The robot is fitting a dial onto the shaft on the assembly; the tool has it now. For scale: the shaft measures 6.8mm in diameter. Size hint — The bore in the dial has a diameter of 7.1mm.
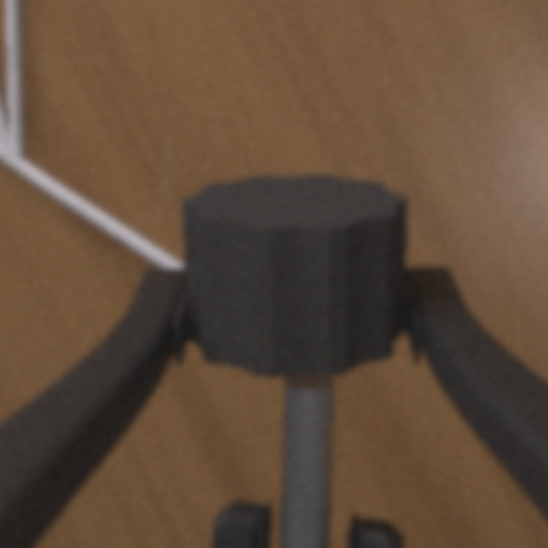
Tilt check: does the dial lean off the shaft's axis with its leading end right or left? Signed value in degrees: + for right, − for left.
+2

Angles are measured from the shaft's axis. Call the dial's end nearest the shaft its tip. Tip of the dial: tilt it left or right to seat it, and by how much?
Left by 2°

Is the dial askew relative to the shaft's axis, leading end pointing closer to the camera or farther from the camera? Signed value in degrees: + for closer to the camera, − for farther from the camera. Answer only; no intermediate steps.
-3

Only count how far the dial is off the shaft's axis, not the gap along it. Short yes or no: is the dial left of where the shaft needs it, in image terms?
Yes
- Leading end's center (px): (296, 335)
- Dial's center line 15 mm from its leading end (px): (295, 224)
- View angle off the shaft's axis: 69 deg
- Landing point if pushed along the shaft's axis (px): (295, 376)
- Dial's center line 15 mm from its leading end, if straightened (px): (299, 222)
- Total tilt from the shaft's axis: 4 deg
